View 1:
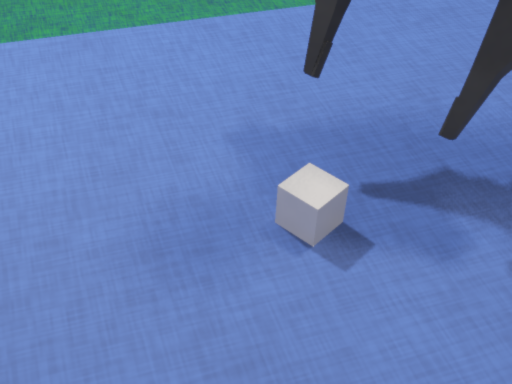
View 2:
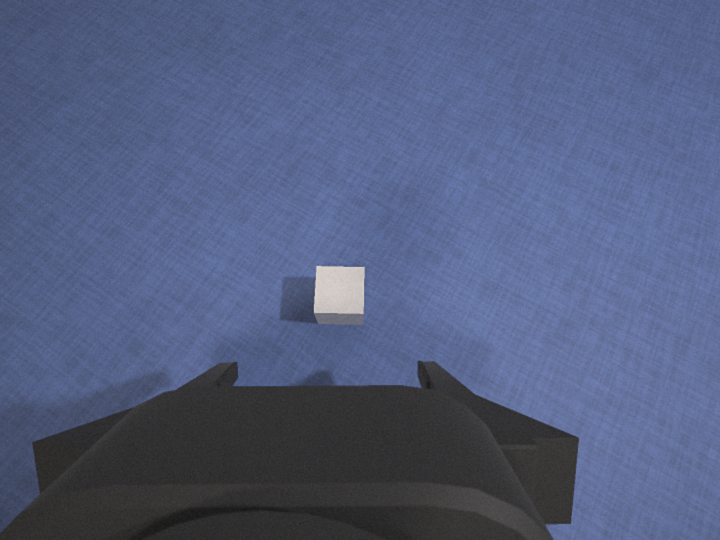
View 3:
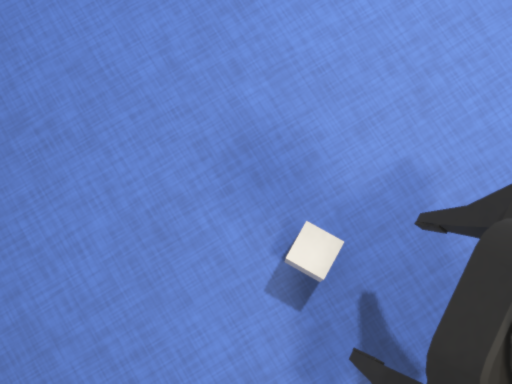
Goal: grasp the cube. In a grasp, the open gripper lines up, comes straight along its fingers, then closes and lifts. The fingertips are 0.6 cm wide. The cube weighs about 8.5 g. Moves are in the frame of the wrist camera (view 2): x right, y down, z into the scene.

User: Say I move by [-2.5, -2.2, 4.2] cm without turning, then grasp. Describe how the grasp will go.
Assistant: A finger hits the cube on the way in.
